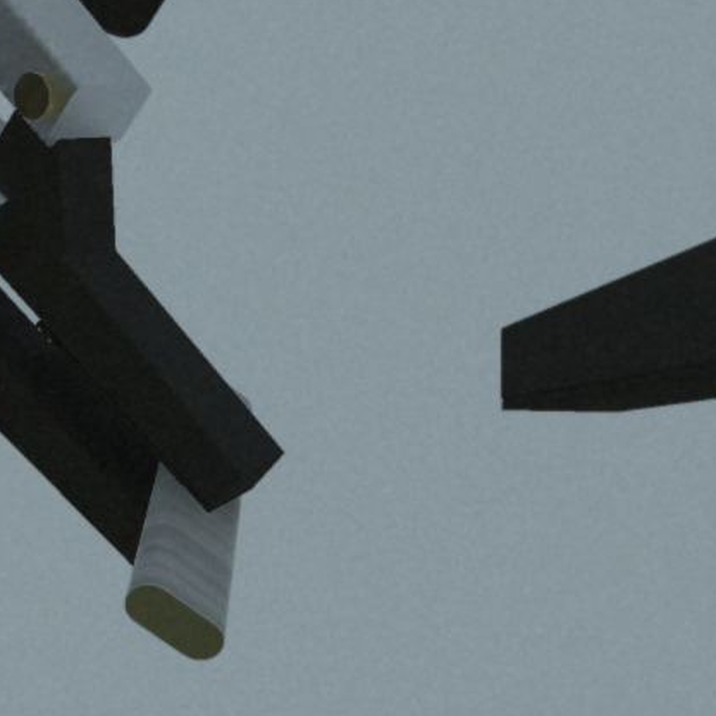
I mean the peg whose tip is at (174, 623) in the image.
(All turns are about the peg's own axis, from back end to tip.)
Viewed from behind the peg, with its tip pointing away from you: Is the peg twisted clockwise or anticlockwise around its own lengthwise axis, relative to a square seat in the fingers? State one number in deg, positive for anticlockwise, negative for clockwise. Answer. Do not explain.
4
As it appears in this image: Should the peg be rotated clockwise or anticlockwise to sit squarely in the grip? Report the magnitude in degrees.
4° anticlockwise
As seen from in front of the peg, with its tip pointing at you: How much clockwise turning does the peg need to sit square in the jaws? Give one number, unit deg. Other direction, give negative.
-4
